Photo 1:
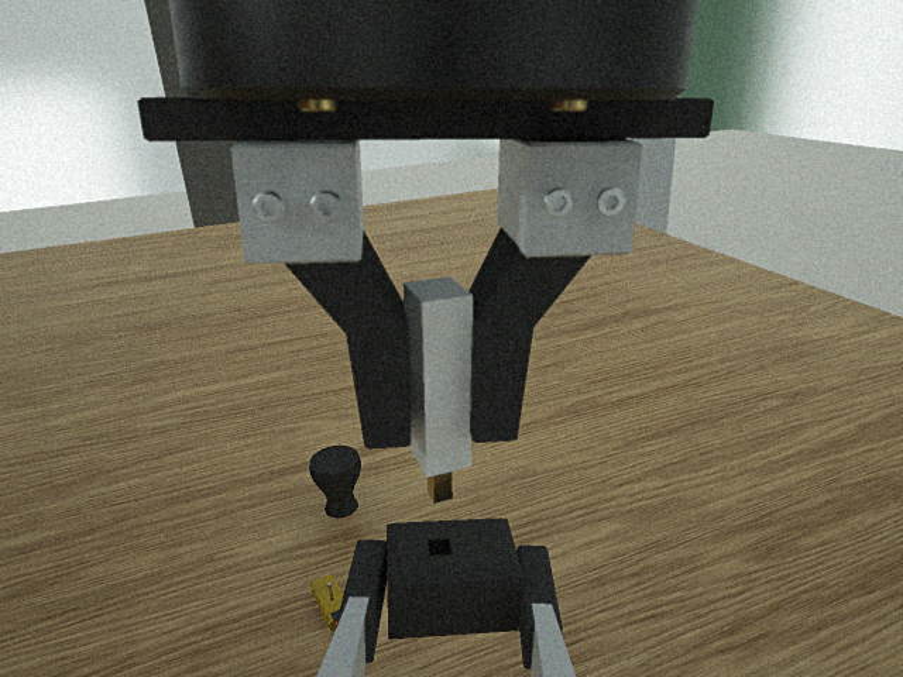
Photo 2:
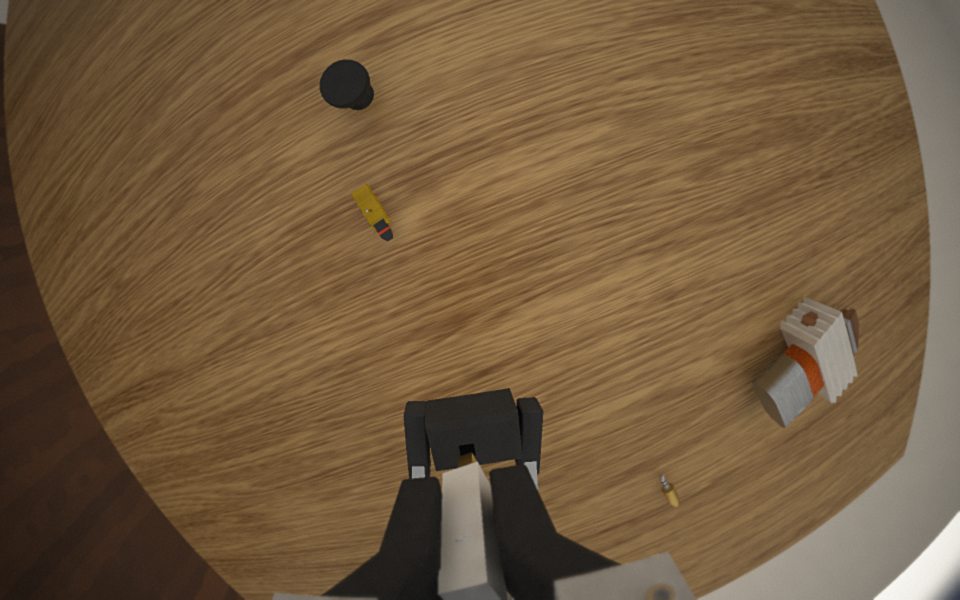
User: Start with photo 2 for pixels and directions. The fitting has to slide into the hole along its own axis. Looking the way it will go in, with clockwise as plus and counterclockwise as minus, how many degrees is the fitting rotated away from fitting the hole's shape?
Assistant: -15°
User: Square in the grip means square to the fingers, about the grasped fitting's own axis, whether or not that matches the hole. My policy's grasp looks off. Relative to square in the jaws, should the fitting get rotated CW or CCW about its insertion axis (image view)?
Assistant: CW
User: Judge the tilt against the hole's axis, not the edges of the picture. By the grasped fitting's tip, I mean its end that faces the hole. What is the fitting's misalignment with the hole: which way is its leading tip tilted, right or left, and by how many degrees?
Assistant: Right, 2 degrees
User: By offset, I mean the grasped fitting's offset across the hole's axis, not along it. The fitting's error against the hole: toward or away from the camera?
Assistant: Toward
